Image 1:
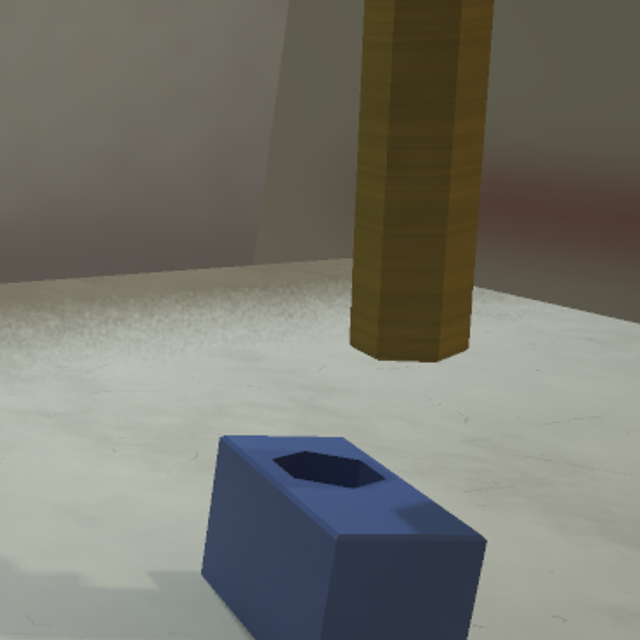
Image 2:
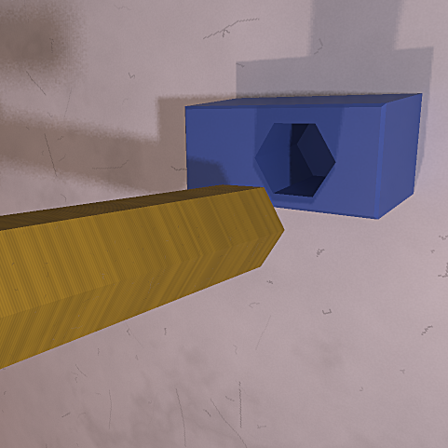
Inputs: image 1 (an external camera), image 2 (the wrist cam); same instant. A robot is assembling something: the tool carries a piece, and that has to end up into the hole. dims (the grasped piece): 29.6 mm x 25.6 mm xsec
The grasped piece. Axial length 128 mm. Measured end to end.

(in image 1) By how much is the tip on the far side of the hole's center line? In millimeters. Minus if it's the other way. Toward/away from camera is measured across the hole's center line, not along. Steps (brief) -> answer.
Image 1: tip at [407, 349], hole at [328, 469]
Image 2: tip at [242, 224], hole at [293, 159]
Let g be the gap along the axis, d the offset away from image 1's camera, and s the offset to the right in image 1
s ≈ 14.8 mm
In image 1 it looks 34.3 mm out along the axis: 0.96 g + 0.3 d - 0.01 s = 34.3
In image 2 it looks 14.2 mm across the axis (down is positive): 0.78 d + 0.63 s = 14.2
Solving: g = 33.9 mm, d = 6.3 mm
So: 6.3
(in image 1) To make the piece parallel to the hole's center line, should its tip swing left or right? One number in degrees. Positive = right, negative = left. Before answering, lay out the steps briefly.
Tip at [407, 349]
50 mm back along its center line: [419, 157]
If it were straight, that would be at [441, 156]
The difference has a component of 22.6 px left
At about 4.21 px/mm, that's 22.6 / 4.21 = 5.4 mm
Its back end leans asin(5.4 / 50) = 6° that way, so its tip points right
So: -6
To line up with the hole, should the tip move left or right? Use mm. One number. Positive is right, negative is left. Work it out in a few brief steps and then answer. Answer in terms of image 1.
Tip at [407, 349], hole at [328, 469]
Gap along the axis ≈ 34.1 mm
Pushed straight in, it lands at [386, 471]
Its miss has a component of 57.7 px right
Scale that way ≈ 3.9 px/mm
Offset = 57.7 / 3.9 = 14.8 mm
So: -14.8
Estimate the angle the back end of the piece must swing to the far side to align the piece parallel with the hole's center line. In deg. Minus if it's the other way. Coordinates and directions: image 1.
3
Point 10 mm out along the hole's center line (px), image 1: [334, 433]
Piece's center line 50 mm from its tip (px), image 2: [148, 248]
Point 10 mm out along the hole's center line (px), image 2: [280, 164]
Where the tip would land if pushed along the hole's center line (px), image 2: [288, 202]
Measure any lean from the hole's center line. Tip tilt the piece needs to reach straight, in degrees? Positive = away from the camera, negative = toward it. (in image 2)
-3°
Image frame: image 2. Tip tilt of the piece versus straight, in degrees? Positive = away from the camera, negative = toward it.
+3°
